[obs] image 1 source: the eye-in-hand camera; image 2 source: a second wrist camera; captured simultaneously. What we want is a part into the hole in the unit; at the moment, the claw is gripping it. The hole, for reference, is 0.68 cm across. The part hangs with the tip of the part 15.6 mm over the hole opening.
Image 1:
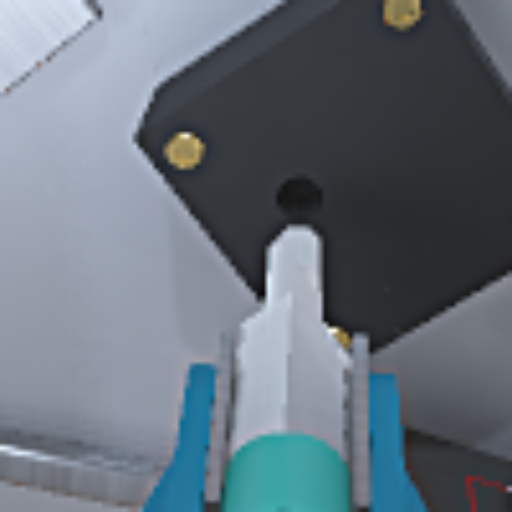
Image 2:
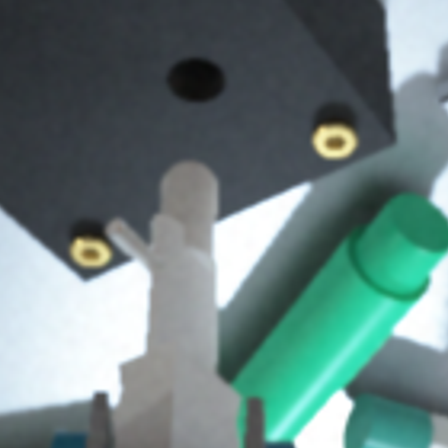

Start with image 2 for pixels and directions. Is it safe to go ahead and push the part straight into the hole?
Yes. It's lined up and straight, so guide it straight in.
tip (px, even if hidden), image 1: (298, 243)
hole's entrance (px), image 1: (299, 198)
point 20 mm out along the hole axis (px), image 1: (296, 257)
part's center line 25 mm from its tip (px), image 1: (294, 332)
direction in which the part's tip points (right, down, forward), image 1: [-0.06, -0.44, 0.90]
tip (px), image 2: (190, 177)
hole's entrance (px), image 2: (196, 80)
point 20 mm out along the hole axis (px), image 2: (190, 206)
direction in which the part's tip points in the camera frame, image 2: [-0.02, -0.78, 0.63]
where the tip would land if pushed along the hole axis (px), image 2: (195, 80)
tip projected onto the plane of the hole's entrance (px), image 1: (301, 198)
